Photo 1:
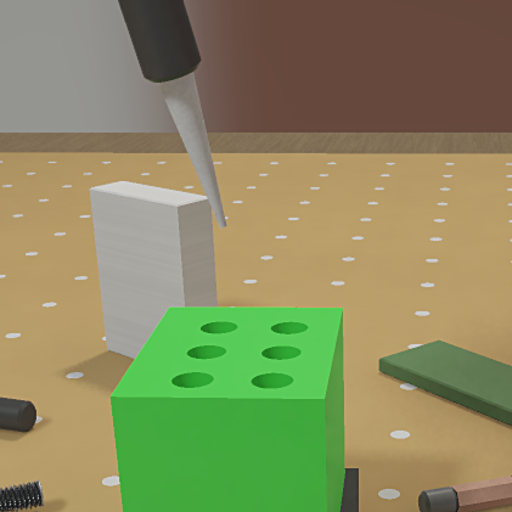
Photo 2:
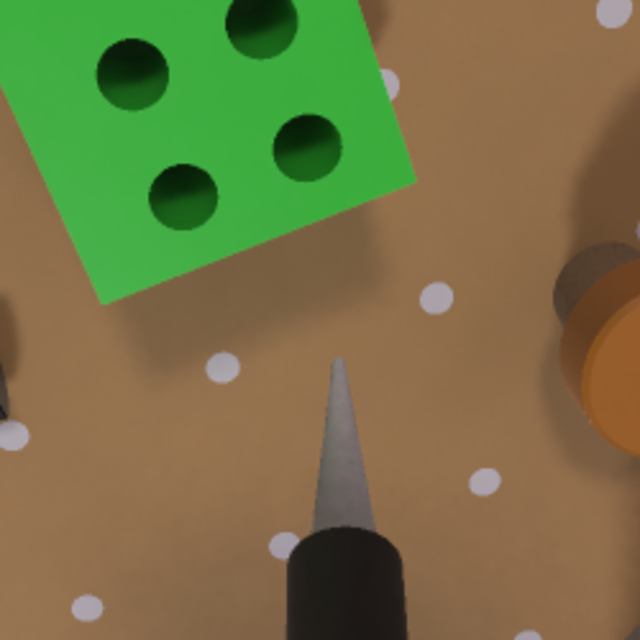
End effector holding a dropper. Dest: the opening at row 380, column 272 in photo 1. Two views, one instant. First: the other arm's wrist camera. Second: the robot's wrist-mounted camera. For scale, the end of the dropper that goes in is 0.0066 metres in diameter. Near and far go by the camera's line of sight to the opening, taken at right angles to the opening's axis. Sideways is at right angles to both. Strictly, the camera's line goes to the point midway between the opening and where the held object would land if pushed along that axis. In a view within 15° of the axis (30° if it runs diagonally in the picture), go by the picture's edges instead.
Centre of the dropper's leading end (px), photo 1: [223, 226]
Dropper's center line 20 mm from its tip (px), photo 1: [190, 123]
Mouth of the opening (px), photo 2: [307, 148]
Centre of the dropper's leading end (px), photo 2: [338, 362]
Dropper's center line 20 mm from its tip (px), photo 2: [342, 490]
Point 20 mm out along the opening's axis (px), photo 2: [333, 197]
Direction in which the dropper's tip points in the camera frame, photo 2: [0.04, -0.62, 0.78]
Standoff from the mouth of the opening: 35.7 mm
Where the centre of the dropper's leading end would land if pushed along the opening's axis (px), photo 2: [292, 247]
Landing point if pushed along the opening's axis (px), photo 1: [233, 402]
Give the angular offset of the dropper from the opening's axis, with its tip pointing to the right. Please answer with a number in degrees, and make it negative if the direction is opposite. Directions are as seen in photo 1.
13.6
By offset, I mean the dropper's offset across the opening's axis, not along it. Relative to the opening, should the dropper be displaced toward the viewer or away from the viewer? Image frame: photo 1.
Away from the viewer
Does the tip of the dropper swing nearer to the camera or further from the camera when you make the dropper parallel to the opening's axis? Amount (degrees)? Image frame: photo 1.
Nearer, 7.8°
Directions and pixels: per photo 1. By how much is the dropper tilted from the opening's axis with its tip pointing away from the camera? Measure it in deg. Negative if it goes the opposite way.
7.8
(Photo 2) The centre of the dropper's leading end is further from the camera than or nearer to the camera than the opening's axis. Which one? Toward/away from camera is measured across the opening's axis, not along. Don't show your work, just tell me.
Further
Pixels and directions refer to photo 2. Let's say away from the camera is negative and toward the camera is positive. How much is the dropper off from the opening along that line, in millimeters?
-11.4 mm
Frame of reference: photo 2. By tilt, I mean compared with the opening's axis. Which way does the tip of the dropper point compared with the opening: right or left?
Right
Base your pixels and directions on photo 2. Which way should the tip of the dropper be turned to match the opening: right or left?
Left
